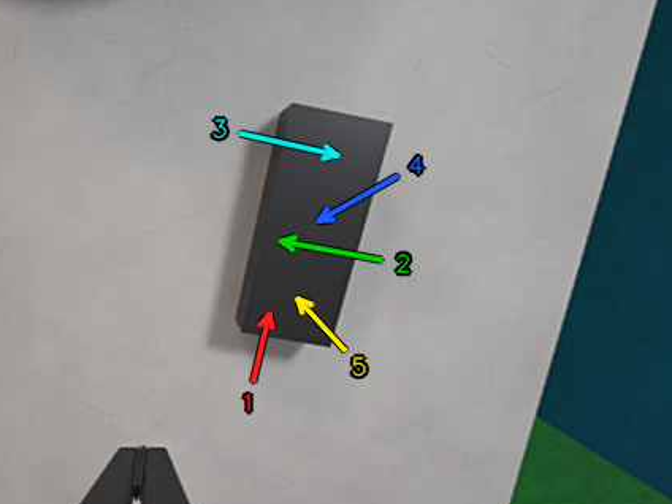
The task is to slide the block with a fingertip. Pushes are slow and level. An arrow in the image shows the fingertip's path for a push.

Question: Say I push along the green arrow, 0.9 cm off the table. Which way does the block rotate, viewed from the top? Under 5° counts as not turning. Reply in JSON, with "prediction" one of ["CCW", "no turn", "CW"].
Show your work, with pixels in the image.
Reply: The push goes from [381, 259] to [281, 241].
In the image, it goes mostly left.
The center of mass is at [305, 231].
The push's line passes below the center of mass.
Pushing left, below the center of mass, turns it clockwise.
Answer: {"prediction": "CW"}
